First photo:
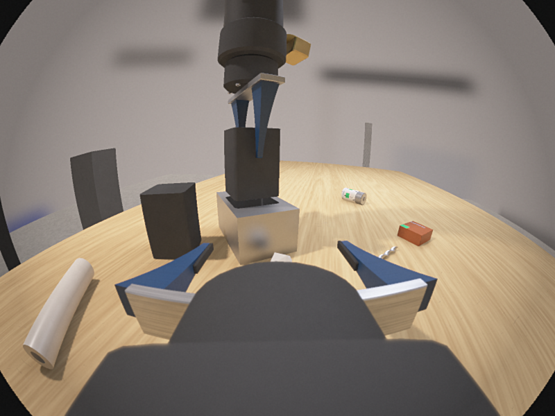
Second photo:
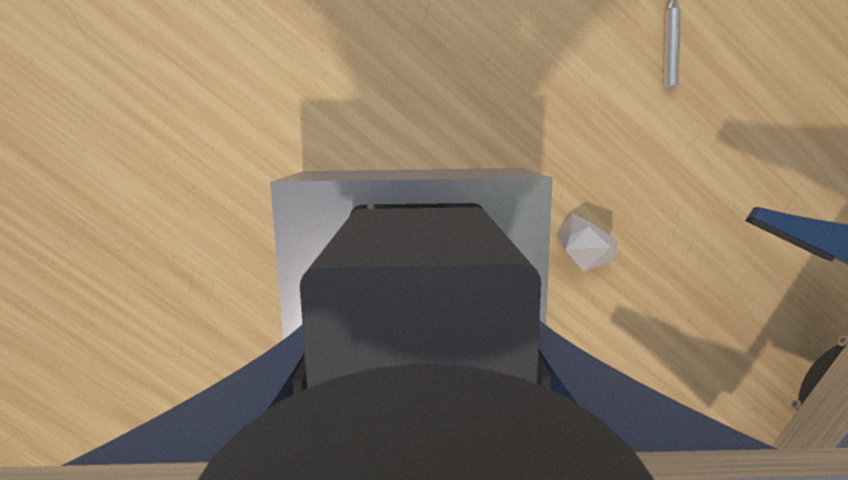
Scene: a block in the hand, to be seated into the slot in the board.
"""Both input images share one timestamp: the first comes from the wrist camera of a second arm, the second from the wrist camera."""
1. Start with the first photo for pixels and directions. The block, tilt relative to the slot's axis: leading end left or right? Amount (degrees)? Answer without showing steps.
0 degrees
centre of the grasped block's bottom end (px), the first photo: x=250, y=193
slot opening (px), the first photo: x=250, y=199
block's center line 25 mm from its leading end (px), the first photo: x=250, y=171
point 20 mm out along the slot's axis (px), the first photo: x=250, y=182
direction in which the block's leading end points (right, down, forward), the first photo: [-0.02, 0.95, 0.32]
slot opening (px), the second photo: x=418, y=269
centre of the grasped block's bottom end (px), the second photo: x=419, y=275
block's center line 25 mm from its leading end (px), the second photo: x=420, y=299
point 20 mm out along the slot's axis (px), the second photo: x=418, y=286
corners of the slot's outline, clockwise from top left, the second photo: x=348, y=204, x=485, y=202, x=484, y=330, x=354, y=332
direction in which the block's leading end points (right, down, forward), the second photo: [-0.02, -0.22, 0.98]
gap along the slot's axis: 8 mm
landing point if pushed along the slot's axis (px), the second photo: x=419, y=269
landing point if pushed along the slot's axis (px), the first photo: x=250, y=199

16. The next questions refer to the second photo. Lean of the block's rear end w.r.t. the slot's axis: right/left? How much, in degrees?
0 degrees
